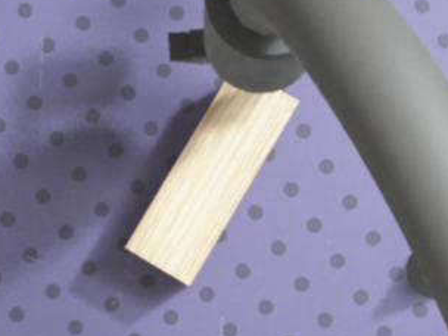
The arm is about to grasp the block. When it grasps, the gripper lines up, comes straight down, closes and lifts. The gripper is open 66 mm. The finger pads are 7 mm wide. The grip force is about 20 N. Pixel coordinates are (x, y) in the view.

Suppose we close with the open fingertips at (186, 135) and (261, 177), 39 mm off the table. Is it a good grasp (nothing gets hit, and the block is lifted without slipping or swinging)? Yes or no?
Yes
